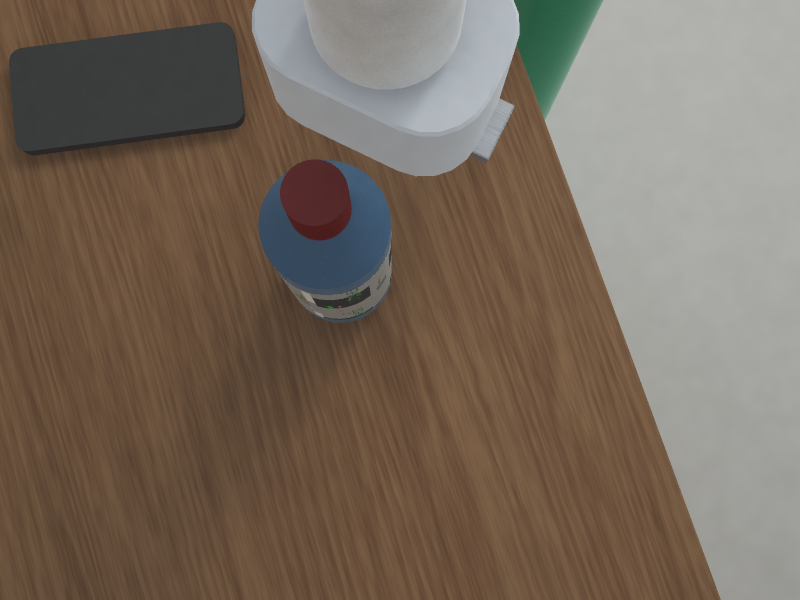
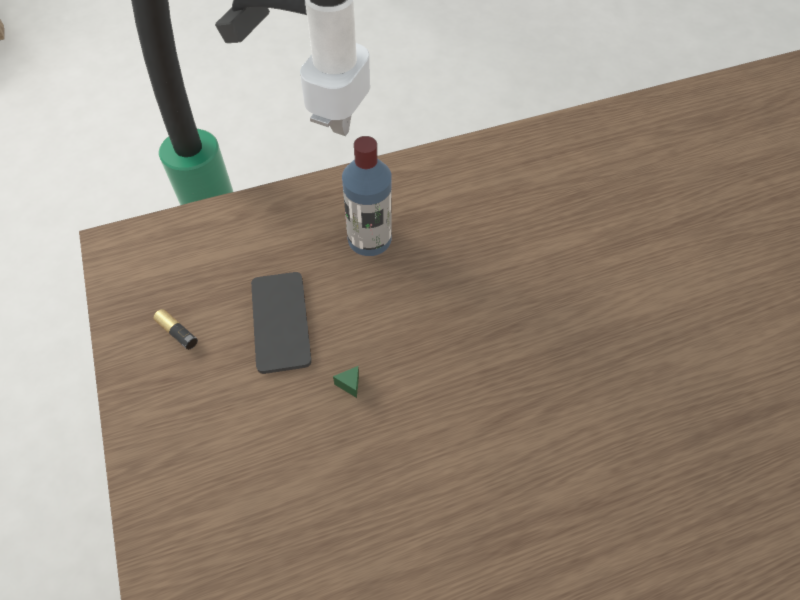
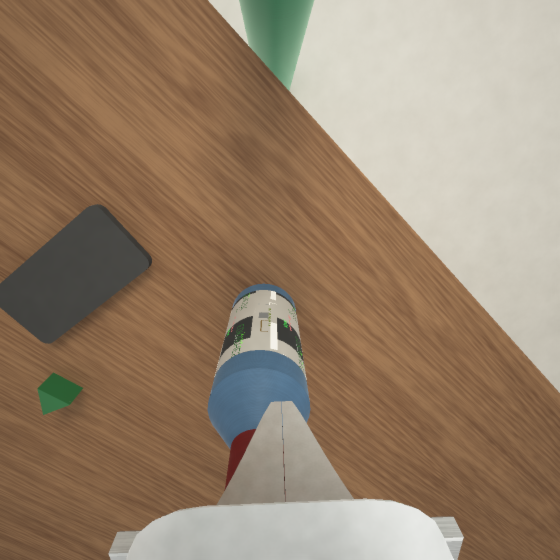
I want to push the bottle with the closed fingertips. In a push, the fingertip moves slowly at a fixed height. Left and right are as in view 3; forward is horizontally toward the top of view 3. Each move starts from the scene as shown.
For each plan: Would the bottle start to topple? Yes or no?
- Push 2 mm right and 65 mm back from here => Yes
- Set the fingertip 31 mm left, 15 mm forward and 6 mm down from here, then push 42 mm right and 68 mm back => Yes
